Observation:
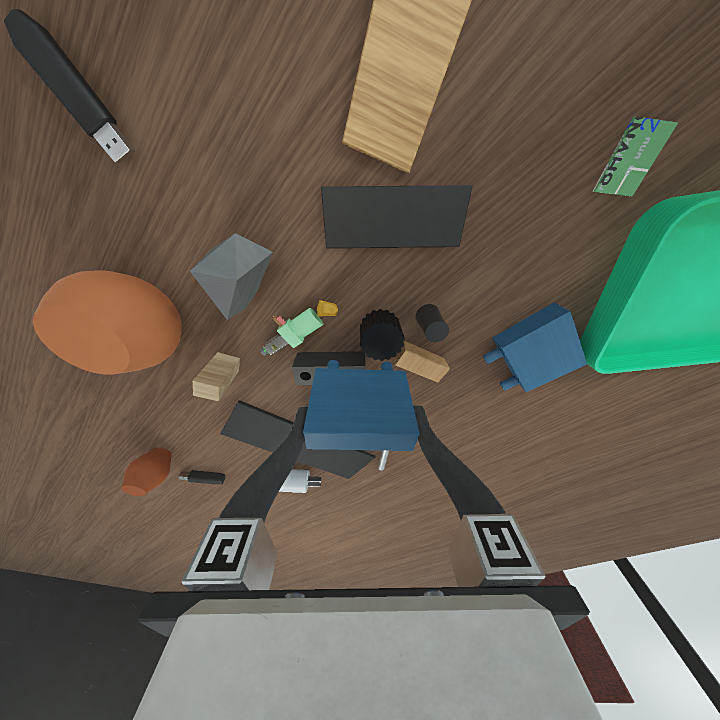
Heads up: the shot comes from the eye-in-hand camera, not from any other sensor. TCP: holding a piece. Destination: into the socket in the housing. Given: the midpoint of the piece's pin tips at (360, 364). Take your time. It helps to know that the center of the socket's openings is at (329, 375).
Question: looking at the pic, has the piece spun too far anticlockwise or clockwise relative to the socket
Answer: clockwise

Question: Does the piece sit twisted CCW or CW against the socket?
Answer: It sits twisted 3° CW.

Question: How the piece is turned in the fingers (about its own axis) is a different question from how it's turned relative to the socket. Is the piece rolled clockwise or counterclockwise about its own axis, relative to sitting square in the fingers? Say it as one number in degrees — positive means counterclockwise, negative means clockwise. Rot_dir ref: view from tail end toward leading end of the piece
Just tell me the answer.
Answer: -3

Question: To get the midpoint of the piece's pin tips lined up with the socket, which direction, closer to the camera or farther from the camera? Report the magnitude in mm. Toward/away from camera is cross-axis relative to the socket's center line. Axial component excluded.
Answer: 20.9 mm farther

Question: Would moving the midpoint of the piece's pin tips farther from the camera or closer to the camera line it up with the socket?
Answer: farther

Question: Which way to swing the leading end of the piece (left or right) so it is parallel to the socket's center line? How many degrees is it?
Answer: 0 deg

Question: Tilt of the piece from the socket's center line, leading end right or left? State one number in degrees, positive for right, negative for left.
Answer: 0

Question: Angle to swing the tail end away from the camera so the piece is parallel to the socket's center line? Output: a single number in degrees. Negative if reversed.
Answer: -6

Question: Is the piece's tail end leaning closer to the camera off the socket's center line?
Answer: no
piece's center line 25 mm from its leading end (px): (360, 389)
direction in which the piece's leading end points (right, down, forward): [-0.01, -0.65, 0.76]
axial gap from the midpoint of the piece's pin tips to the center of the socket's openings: 9.4 mm
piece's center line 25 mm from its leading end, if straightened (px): (360, 386)
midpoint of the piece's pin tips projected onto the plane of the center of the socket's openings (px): (360, 357)
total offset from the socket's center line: 31.2 mm
